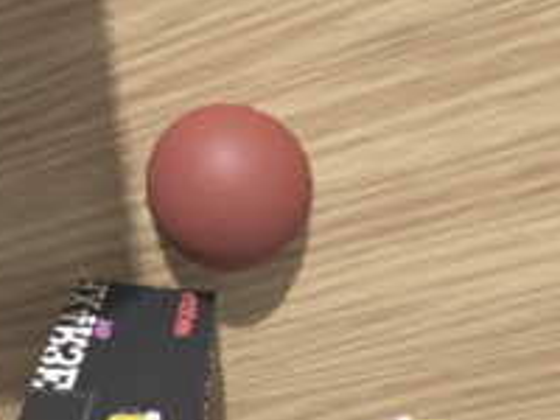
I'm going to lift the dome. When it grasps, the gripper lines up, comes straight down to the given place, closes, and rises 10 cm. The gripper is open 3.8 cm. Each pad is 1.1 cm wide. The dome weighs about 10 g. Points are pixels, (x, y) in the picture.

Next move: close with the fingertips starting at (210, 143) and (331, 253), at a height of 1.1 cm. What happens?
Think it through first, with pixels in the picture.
Way in: a finger hits the dome at (192, 164).
Answer: A finger hits the dome on the way in.
